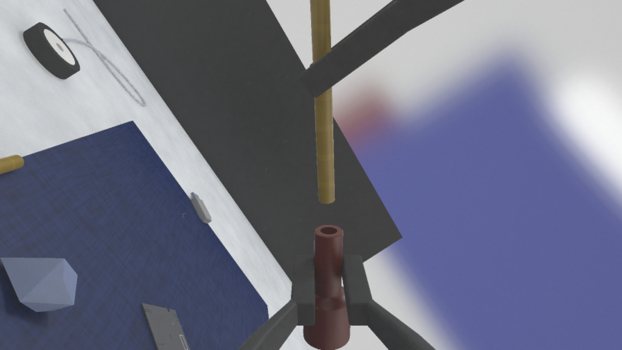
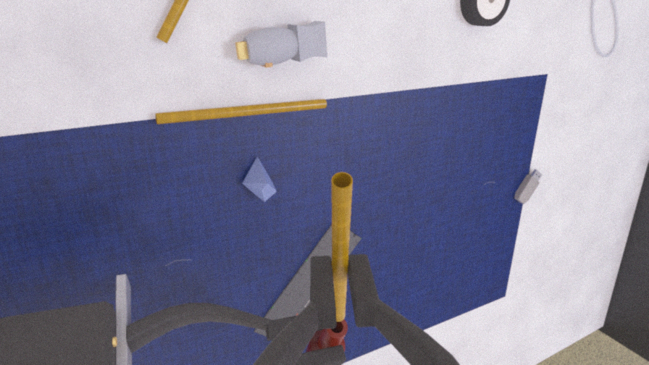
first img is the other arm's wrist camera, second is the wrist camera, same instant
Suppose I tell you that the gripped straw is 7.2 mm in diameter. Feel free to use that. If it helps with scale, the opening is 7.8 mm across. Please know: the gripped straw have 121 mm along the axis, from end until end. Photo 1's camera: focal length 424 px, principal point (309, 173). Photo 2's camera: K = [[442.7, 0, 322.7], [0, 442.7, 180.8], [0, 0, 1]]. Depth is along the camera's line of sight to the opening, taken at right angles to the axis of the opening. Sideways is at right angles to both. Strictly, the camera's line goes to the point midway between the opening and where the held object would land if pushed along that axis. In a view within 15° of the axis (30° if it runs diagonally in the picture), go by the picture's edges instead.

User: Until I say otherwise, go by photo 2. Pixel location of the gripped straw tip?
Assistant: (338, 315)
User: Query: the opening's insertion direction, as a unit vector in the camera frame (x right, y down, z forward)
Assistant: [-0.15, 0.60, 0.79]
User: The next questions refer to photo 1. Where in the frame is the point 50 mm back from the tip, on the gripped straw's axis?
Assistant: (322, 88)
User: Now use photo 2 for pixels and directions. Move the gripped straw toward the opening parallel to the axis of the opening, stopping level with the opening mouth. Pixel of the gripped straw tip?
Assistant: (333, 324)
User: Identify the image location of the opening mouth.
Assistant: (336, 326)
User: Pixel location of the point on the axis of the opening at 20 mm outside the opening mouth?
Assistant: (343, 314)
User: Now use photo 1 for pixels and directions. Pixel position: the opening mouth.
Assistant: (328, 230)
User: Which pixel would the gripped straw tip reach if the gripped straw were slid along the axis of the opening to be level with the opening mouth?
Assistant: (326, 231)
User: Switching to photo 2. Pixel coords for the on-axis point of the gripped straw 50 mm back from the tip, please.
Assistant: (339, 274)
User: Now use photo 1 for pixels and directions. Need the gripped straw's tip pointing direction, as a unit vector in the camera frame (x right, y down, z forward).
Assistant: [0.05, 0.89, 0.45]
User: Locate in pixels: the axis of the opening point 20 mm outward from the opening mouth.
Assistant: (329, 189)
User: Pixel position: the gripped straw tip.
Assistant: (326, 199)
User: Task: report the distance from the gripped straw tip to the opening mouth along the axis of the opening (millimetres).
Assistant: 15.6 mm
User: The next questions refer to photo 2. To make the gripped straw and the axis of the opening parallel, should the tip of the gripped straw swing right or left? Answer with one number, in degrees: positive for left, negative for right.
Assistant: 9
